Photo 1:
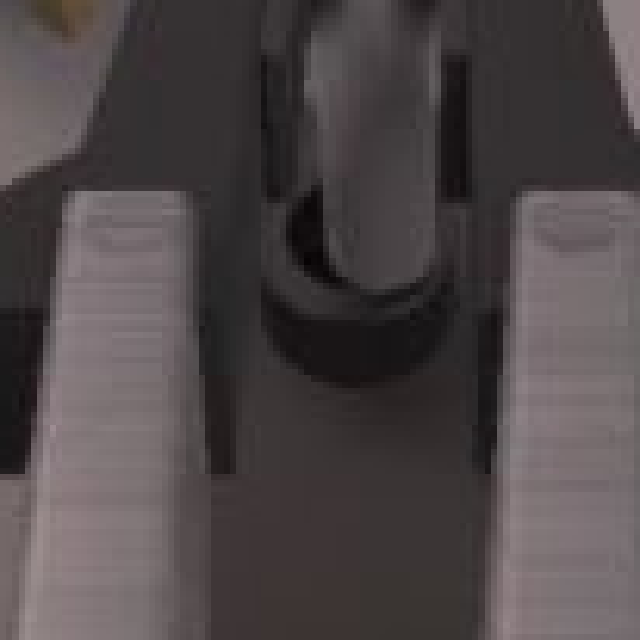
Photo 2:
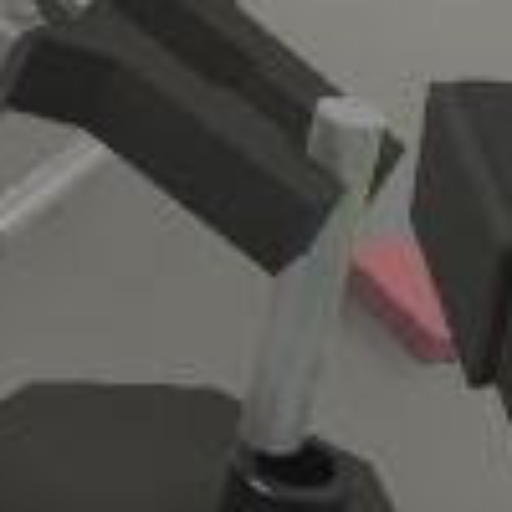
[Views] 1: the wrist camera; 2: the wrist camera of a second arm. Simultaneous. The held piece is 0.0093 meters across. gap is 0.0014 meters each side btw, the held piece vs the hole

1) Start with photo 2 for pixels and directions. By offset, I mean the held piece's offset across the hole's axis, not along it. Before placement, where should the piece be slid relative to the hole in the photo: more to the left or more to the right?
It should be slid more to the right.
